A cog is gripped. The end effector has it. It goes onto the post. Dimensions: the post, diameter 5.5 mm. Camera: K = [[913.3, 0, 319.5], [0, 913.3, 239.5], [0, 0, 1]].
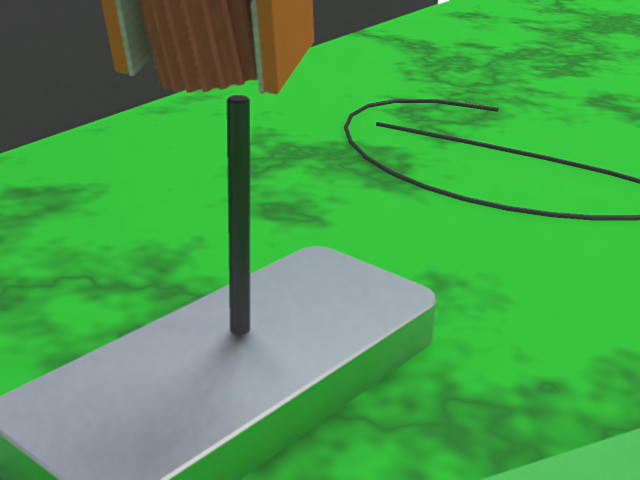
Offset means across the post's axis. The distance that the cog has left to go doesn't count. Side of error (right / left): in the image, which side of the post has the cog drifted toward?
Left
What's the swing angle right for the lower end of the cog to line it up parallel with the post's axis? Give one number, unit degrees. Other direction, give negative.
-12
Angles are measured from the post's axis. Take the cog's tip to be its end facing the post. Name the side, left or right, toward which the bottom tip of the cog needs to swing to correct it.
left
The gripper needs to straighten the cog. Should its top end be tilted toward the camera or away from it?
away
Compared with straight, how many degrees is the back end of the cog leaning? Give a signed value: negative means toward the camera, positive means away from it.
-2°
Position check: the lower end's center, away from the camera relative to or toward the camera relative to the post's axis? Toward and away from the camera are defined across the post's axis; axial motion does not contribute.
Toward
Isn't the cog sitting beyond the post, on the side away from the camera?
No
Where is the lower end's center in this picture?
(224,68)
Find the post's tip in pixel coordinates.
(238,97)
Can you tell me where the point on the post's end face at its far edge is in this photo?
(238,94)
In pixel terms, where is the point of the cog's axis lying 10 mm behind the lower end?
(214,25)
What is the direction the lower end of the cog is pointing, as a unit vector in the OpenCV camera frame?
[0.17, 0.86, 0.47]
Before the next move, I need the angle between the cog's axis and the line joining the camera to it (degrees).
73°
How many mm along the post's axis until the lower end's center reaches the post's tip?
7.1 mm
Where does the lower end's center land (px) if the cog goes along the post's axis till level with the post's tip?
(224,99)
